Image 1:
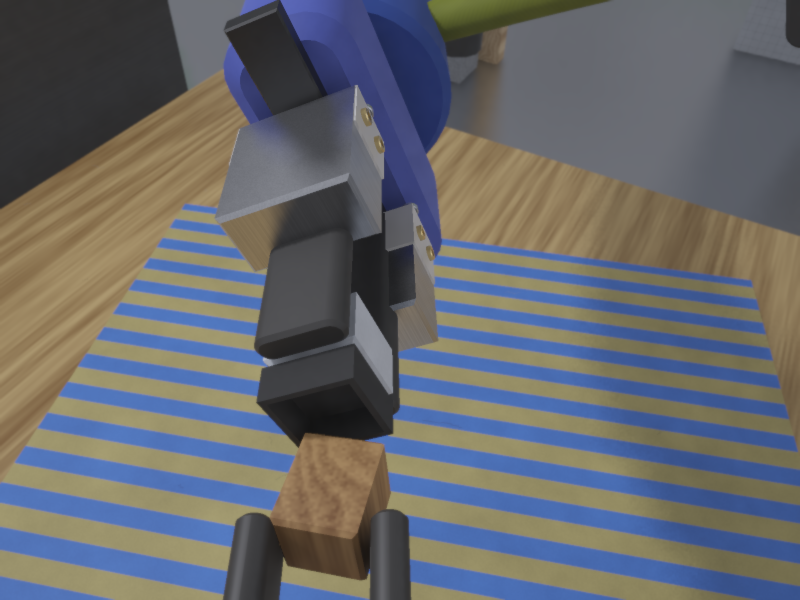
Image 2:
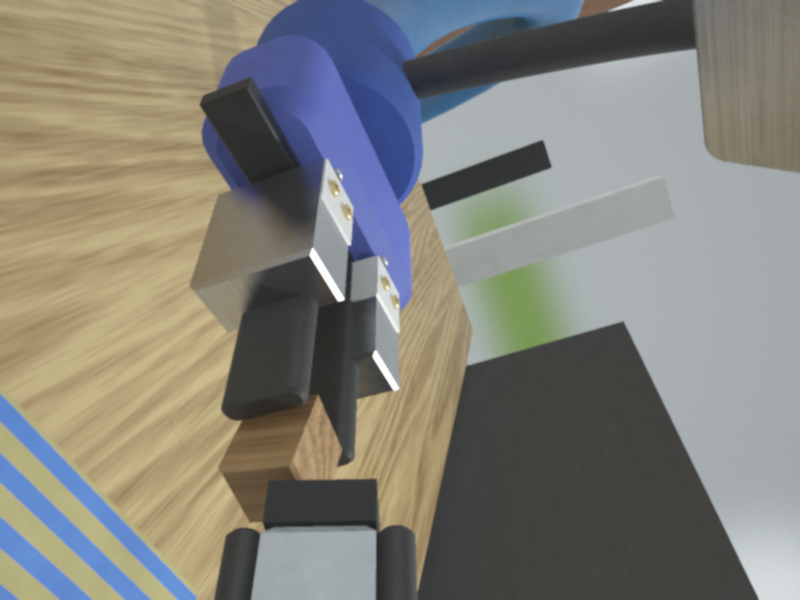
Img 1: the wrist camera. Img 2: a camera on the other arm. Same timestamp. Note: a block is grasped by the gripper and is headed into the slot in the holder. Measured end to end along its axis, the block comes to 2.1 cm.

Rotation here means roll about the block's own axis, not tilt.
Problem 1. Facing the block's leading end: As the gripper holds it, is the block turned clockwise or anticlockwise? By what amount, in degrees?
Clockwise, 3 degrees
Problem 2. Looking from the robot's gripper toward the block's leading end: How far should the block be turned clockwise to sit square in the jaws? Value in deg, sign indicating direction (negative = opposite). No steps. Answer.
3
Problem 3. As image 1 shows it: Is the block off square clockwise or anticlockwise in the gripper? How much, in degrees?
Anticlockwise, 3 degrees
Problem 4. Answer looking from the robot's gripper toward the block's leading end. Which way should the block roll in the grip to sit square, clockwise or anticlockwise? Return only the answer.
Clockwise
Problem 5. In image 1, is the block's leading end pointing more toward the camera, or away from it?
Away
